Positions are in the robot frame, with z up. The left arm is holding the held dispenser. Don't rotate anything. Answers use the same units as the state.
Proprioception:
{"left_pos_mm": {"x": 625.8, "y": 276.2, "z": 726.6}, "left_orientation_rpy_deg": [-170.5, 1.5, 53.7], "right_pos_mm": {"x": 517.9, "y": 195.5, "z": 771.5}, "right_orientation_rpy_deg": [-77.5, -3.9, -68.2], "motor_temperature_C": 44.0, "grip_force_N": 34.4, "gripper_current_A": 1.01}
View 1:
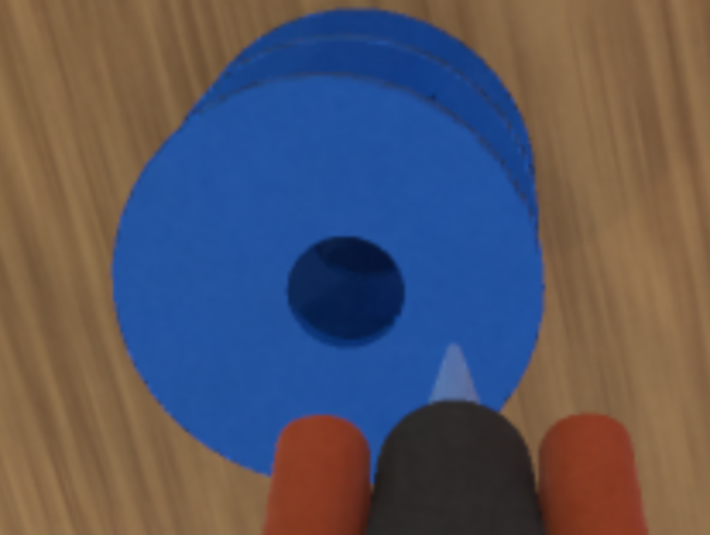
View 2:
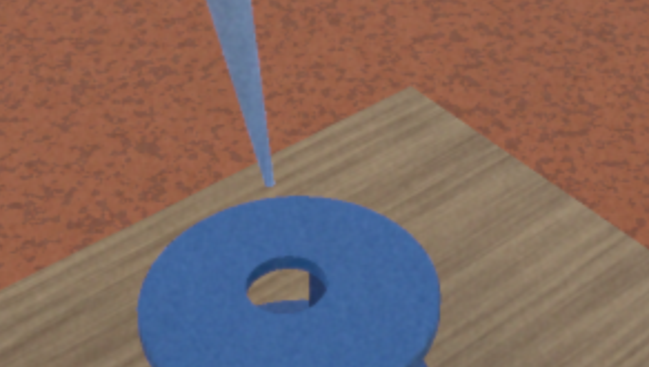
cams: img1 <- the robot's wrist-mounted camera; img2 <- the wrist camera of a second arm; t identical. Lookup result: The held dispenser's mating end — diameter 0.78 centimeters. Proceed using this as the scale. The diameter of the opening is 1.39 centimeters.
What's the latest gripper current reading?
1.01 A
